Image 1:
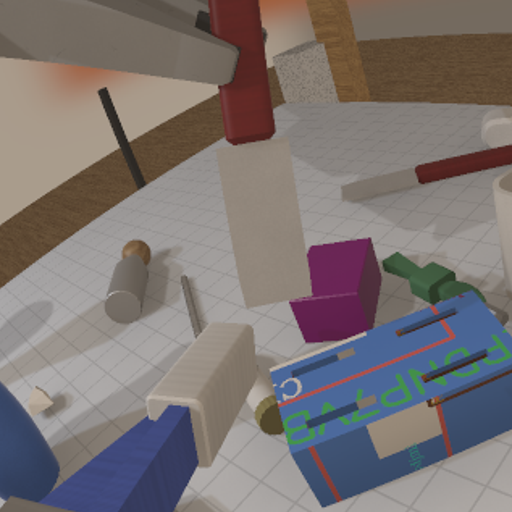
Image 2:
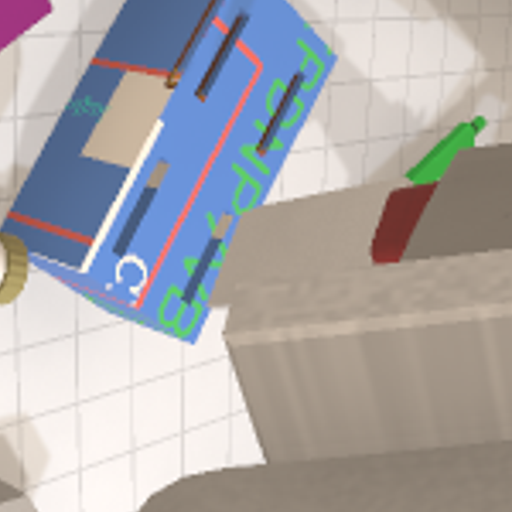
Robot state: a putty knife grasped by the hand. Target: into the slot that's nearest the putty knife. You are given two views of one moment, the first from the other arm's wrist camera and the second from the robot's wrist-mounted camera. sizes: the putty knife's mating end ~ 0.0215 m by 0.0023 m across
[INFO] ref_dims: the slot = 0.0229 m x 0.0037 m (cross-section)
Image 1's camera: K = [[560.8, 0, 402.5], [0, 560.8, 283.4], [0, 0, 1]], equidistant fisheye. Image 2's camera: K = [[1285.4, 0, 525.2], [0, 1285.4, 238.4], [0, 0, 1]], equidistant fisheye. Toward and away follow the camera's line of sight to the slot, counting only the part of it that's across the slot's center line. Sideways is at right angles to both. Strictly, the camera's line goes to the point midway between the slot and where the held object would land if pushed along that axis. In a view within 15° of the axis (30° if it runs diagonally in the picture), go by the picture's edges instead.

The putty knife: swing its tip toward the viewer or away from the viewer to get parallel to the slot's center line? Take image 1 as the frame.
Away

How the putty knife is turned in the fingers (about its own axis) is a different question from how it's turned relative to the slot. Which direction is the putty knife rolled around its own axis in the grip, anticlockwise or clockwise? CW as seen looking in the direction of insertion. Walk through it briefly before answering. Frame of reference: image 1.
Across its tip, its midline runs from (246, 308) to (312, 295)
Square in the fingers, that would run from (250, 302) to (309, 300)
So it's rolled about 30° anticlockwise
Answer: Anticlockwise

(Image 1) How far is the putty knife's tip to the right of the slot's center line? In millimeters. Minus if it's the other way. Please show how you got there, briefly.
Tip at (279, 301), slot at (323, 362)
Gap along the axis ≈ 29.2 mm
Pushed straight in, it lands at (307, 368)
Its miss has a component of 16.3 px to the left
Scale that way ≈ 2.94 px/mm
Offset = 16.3 / 2.94 = 5.5 mm
Answer: -5.5

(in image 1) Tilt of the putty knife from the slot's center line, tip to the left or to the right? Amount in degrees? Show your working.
Tip at (279, 301)
50 mm back along its center line: (251, 138)
If it were straight, that would be at (221, 154)
The difference has a component of 33.9 px to the right
At about 3.57 px/mm, that's 33.9 / 3.57 = 9.5 mm
Its rear end leans asin(9.5 / 50) = 11° that way, so its tip points to the left
Answer: Left, 11°
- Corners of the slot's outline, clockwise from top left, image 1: (290, 371), (353, 347), (356, 353), (292, 378)
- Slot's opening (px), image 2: (141, 207)
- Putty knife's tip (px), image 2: (226, 260)
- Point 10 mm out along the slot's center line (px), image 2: (172, 216)
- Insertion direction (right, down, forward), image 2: [-0.84, -0.20, 0.50]
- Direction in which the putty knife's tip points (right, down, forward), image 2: [-0.74, 0.10, 0.67]
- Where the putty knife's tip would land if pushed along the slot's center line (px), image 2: (129, 230)
